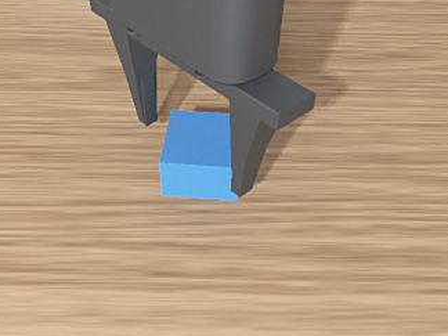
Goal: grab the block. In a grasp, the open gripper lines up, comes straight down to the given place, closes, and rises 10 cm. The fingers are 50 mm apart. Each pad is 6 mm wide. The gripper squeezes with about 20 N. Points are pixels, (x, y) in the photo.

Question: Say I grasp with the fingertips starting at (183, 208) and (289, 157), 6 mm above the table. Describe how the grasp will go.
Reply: It slips out as the fingers close.
